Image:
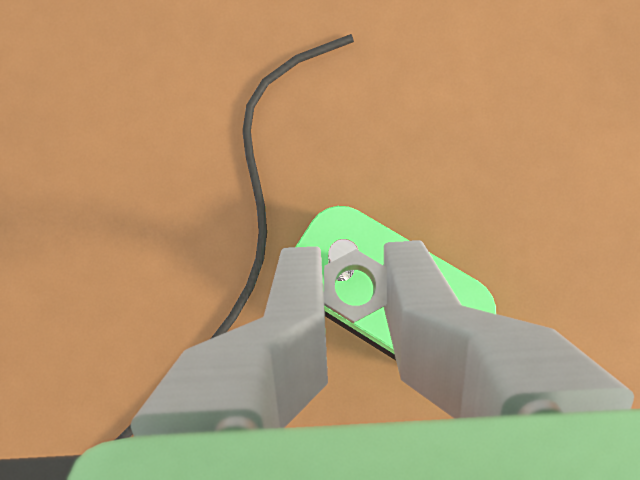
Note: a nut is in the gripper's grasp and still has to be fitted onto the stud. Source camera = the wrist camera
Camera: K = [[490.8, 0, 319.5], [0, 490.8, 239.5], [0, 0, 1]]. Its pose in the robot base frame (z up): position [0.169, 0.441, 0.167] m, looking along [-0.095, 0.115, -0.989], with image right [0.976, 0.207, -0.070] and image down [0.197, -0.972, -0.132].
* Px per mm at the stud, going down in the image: 3.9
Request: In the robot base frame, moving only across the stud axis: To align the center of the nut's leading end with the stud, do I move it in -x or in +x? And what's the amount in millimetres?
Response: -x, 3.9 mm
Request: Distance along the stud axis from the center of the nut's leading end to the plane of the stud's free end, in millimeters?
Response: Can't tell exactly when looking along the axis: roughly 6 to 19 mm. A look from the side would settle it.
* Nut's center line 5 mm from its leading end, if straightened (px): (354, 286)
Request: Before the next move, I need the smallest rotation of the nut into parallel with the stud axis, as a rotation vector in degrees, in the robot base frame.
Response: [0, 0, 0]
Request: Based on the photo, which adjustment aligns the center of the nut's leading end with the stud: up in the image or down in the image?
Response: Up
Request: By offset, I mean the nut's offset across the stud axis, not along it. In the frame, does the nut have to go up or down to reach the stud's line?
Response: It has to go up in the frame.
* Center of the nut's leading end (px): (353, 288)
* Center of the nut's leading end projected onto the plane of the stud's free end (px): (350, 296)
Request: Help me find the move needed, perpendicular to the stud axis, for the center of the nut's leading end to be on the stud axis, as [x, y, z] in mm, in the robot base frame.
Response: [-3.9, 10.4, -0.9]
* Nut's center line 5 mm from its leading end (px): (354, 286)
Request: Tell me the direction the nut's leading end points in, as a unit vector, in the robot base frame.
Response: [-0.03, -0.10, -0.99]
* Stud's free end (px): (343, 253)
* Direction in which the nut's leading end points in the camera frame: [0.02, 0.22, 0.98]
